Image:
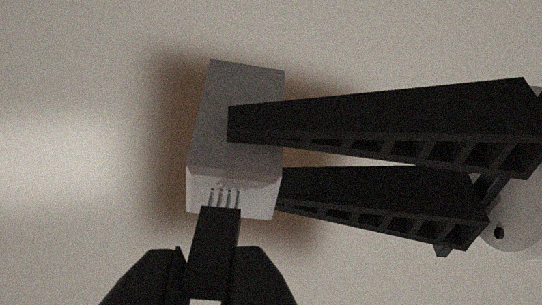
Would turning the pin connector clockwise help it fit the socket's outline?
Yes.
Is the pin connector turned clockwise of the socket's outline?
No.
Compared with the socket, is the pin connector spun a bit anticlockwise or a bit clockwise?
anticlockwise
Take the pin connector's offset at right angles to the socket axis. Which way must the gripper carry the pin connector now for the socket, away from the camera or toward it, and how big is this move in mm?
Away from the camera, 2.1 mm.
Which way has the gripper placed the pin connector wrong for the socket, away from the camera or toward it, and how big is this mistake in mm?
Toward the camera, 2.1 mm.
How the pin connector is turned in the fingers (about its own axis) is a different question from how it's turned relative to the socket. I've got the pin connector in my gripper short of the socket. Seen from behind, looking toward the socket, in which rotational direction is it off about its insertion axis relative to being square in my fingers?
Clockwise
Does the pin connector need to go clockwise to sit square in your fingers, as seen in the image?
No
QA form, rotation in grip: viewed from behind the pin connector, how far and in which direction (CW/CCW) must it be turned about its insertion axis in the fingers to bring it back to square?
7.4° CCW
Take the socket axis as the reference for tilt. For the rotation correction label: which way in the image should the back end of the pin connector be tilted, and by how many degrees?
Right, 2.9°
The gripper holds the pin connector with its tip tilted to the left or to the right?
The tip is tilted to the right.
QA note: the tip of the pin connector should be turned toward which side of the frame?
Left
